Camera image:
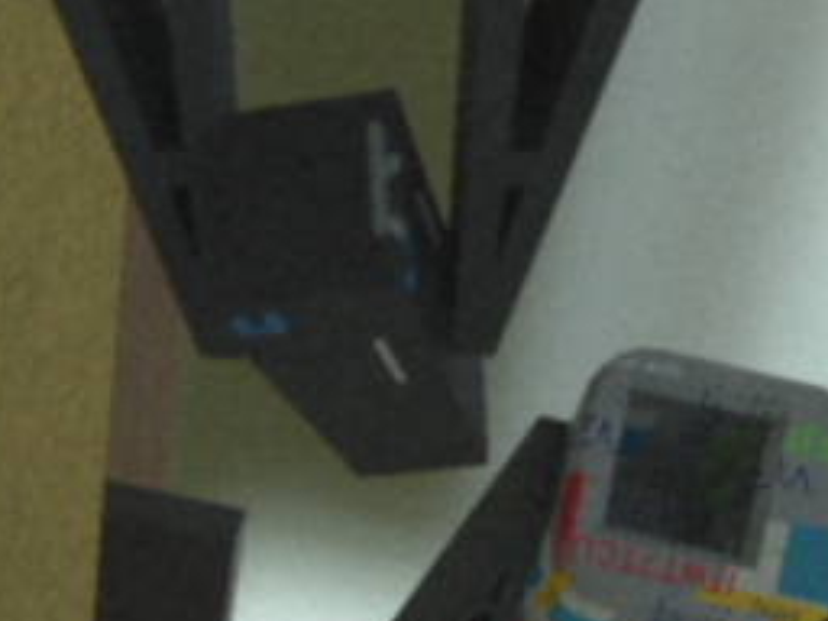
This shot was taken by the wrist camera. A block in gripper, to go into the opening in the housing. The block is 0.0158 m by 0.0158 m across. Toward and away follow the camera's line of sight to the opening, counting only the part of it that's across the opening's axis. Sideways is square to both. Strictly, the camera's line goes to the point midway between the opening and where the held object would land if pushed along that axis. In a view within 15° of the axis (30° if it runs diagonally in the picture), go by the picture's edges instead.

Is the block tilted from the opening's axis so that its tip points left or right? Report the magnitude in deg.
Right, 8°

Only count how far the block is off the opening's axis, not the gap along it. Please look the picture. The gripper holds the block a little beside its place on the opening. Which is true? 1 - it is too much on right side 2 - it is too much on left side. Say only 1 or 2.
2

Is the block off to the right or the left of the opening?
It's off to the left.

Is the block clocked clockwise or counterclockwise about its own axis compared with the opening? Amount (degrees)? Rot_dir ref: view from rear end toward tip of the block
Counterclockwise, 15°

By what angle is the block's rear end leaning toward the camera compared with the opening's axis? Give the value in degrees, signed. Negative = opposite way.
13

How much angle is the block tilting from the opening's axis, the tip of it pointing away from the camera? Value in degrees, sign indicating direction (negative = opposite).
13

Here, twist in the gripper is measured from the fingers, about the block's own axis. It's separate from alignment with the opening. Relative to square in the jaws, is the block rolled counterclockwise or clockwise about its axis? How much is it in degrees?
Counterclockwise, 3°

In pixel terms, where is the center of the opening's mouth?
[690, 467]

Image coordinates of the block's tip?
[421, 406]

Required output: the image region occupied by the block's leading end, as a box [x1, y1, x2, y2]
[360, 339, 482, 471]

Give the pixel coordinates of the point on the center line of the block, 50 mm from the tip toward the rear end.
[341, 272]

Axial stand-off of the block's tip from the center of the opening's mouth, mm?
2.6 mm

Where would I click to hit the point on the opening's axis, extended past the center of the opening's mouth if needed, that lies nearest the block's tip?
[695, 460]

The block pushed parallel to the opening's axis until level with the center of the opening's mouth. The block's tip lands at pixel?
[419, 414]

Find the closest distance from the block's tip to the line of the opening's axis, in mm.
34.0 mm
